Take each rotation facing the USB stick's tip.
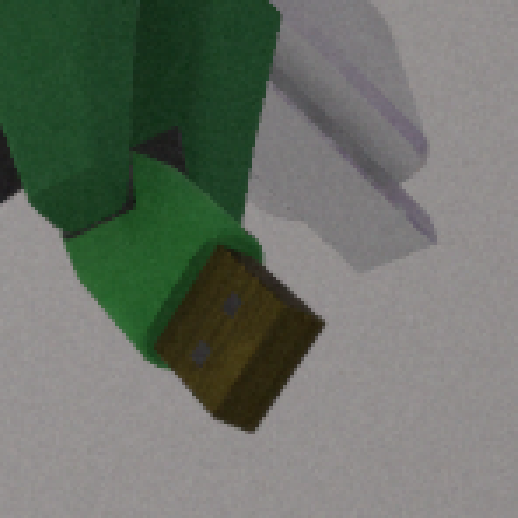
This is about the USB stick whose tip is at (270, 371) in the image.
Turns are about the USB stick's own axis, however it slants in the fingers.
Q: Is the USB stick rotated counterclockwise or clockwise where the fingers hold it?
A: Counterclockwise
